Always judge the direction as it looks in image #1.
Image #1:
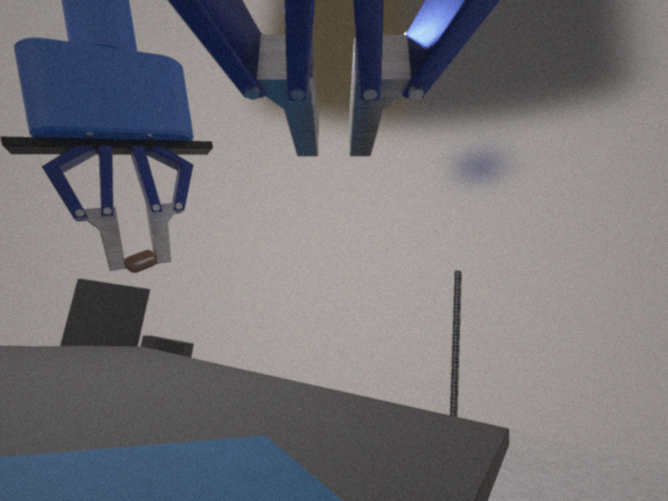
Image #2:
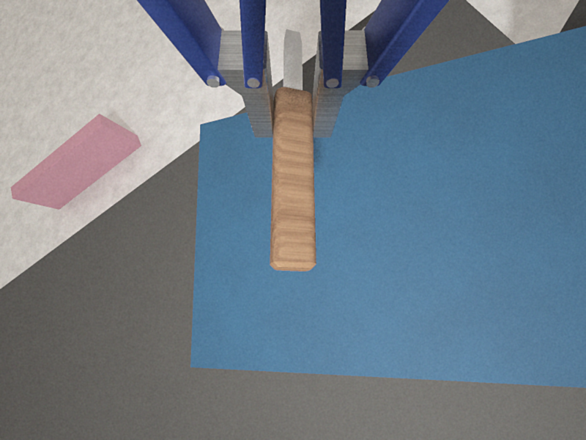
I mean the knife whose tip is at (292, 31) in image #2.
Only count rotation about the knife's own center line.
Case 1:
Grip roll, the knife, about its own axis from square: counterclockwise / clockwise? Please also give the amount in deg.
15° counterclockwise
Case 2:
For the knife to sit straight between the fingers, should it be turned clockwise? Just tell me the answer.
yes
